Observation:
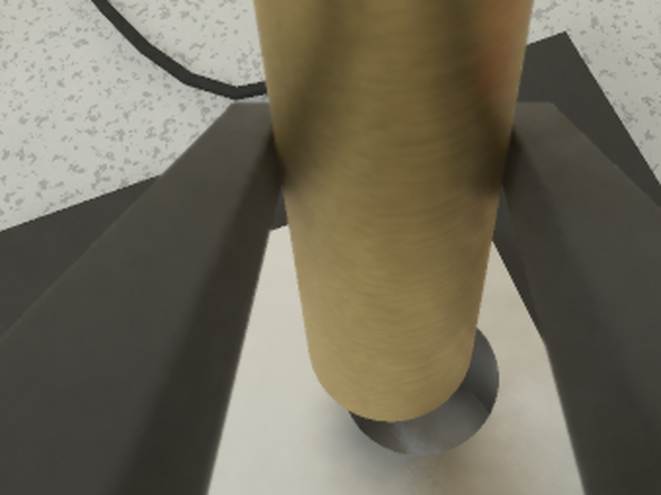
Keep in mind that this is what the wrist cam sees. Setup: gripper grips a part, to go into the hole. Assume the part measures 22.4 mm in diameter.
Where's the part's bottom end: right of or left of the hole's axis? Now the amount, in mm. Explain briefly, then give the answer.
Tip at (390, 344), hole at (419, 376)
Gap along the axis ≈ 11.4 mm
Pushed straight in, it lands at (395, 376)
Its miss has a component of 24.5 px left
Scale that way ≈ 6.92 px/mm
Offset = 24.5 / 6.92 = 3.5 mm
Answer: 3.5 mm left

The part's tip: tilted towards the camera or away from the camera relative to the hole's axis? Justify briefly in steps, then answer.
If it were straight, the part would be seen about 24° from end-on
It's seen about 20° from end-on
Its back end leans 24 - 20 = 4° towards the camera, so its tip points away from the camera
Answer: Away

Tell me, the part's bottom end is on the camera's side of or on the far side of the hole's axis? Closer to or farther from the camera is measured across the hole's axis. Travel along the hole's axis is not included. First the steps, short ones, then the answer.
Tip at (390, 344), hole at (419, 376)
Gap along the axis ≈ 11.4 mm
Pushed straight in, it lands at (395, 376)
Its miss has a component of 4.2 px away from the camera
Scale that way ≈ 6.63 px/mm
Offset = 4.2 / 6.63 = 0.6 mm
Answer: Far side

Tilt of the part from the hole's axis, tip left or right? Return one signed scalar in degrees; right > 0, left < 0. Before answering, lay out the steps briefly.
Tip at (390, 344)
50 mm back along its center line: (391, 172)
If it were straight, that would be at (361, 147)
The difference has a component of 27.5 px right
At about 9.74 px/mm, that's 27.5 / 9.74 = 2.8 mm
Its back end leans asin(2.8 / 50) = 3° that way, so its tip points left
Answer: -3
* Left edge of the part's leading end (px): (322, 351)
